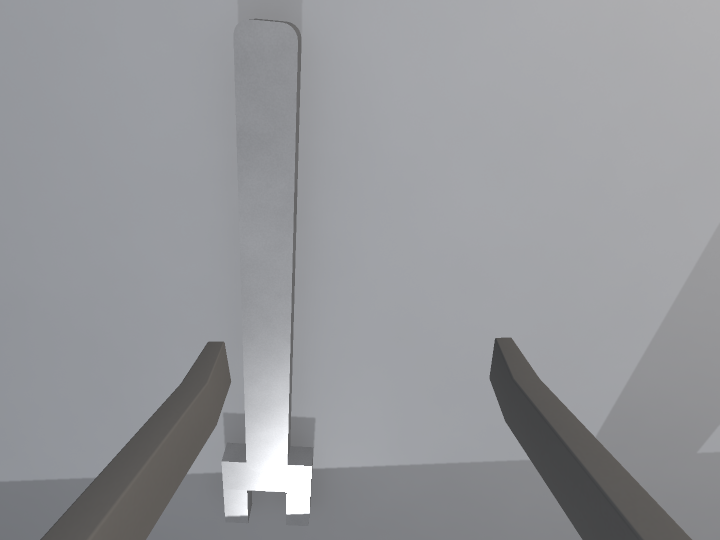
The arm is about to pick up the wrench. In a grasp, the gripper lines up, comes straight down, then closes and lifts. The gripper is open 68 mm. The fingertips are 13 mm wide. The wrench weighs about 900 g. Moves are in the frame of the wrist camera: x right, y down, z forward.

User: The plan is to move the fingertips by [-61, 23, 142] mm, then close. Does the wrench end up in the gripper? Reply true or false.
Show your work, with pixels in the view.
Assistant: Open fingertips: [185, 355] and [310, 354]
Their height above the table: 3 mm
Way in: clear.
The fingers overlap it by 11 mm from their tips.
Width at the pads: 25 mm
Once gripped, the pads press on it about 5° from head-on.
Weight: about 900 g
Center of mass: [268, 353], 4 mm horizontally from the middle of where it's gripped
The pads can hold that.
Answer: true
